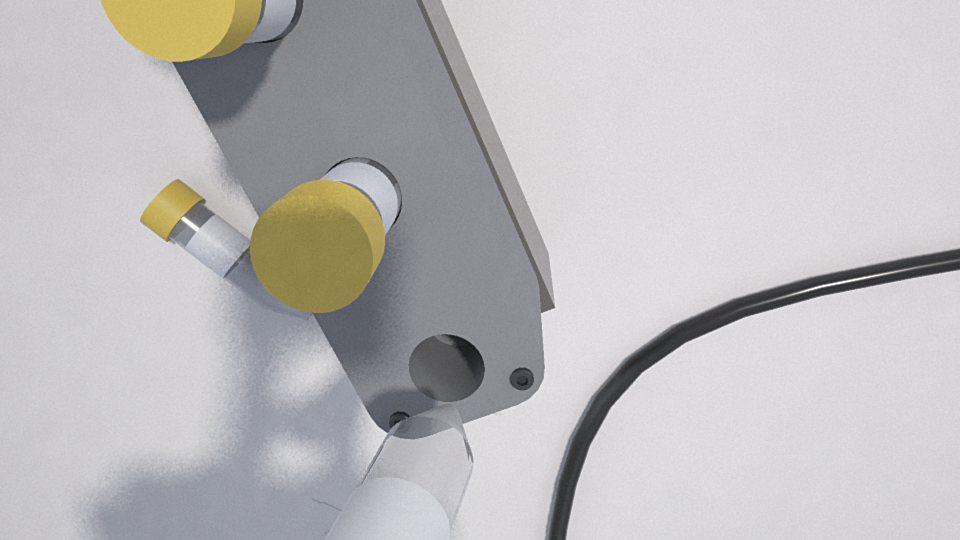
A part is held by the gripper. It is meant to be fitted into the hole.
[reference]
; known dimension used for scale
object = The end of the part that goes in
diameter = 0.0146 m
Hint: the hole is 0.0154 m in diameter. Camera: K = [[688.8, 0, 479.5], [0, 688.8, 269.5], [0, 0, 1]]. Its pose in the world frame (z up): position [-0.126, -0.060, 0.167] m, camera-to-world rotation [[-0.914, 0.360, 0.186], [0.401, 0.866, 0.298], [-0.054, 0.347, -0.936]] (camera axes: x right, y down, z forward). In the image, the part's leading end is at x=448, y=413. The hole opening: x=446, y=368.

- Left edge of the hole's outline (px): x=409, y=361
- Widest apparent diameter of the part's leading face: 21 px
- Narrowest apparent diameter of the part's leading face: 18 px
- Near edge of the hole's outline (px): x=453, y=334
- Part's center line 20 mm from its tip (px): x=415, y=484
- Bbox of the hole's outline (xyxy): [408, 334, 484, 402]
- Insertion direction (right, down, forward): [0.05, -0.35, 0.94]
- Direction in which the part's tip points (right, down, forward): [0.20, -0.33, 0.92]
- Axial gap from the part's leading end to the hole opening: 19.4 mm
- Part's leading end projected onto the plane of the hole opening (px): x=457, y=360

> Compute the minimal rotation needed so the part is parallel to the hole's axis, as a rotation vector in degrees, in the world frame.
[-4, -8, 0]

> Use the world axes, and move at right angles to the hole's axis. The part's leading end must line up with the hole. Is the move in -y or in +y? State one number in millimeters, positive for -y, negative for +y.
-0.8

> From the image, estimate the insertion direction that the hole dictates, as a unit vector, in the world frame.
[0.00, 0.00, -1.00]

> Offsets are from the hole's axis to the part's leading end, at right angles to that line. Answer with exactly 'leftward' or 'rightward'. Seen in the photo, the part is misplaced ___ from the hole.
rightward

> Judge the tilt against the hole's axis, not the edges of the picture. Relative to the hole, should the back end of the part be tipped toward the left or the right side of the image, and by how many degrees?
Toward the right side, 9 degrees

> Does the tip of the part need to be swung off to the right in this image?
No.

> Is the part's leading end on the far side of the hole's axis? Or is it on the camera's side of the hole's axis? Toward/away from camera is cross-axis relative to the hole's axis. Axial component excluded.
Camera's side

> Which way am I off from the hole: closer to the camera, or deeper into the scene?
Closer to the camera.
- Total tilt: 9°
